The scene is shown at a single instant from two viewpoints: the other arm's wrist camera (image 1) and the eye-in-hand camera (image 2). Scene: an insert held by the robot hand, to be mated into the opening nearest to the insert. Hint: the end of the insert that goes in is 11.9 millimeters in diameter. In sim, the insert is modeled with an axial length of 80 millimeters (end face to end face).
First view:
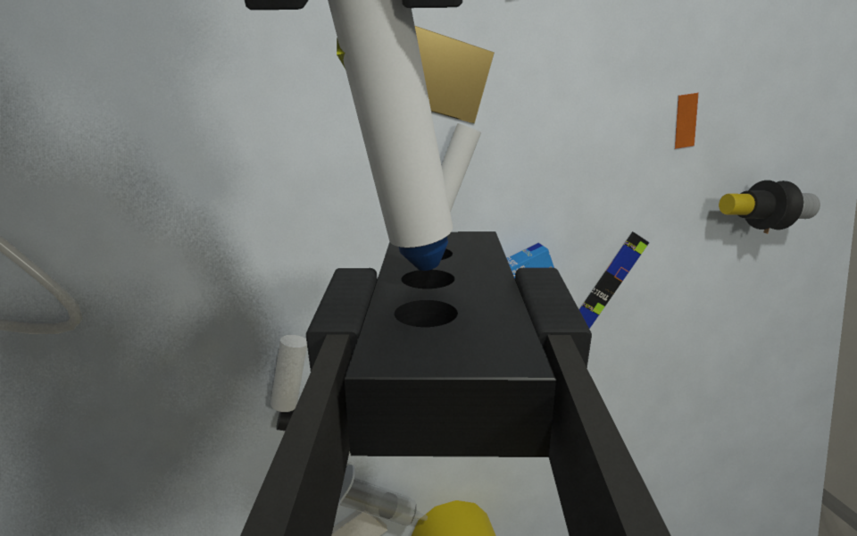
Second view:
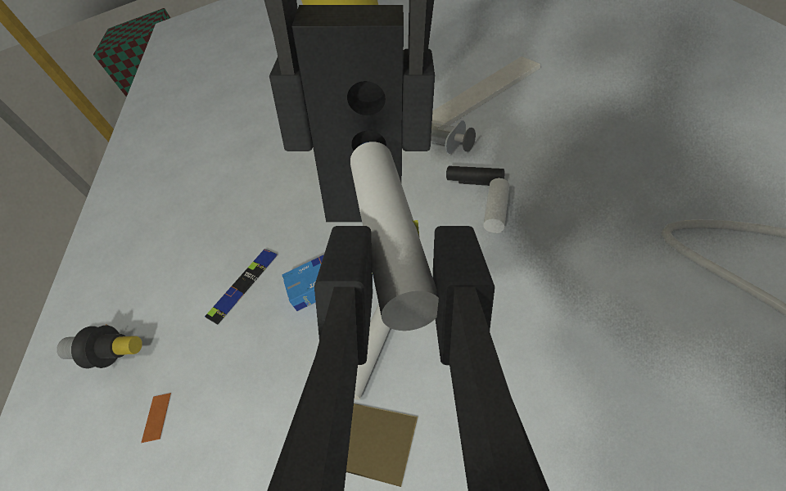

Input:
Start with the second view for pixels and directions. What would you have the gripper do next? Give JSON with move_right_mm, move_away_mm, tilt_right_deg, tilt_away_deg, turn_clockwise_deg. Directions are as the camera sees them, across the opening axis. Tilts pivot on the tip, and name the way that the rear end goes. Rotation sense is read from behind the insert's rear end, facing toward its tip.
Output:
{"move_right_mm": 0.3, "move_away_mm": 1.7, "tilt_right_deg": -10, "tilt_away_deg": 8, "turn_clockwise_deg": 0}
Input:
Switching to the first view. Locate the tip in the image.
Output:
[428, 265]
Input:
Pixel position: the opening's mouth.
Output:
[428, 278]
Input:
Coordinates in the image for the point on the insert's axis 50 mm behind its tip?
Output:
[379, 46]
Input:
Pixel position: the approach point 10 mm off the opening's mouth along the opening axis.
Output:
[427, 240]
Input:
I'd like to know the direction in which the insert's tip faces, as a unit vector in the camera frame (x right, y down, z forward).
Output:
[0.20, 0.88, 0.44]
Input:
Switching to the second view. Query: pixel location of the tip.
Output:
[368, 148]
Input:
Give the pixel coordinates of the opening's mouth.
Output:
[368, 145]
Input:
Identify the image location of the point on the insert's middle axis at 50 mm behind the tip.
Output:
[391, 234]
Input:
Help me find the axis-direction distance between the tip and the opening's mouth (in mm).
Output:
4.2 mm
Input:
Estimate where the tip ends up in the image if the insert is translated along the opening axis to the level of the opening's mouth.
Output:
[368, 141]
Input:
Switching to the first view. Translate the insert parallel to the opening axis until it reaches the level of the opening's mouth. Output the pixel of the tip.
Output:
[428, 281]
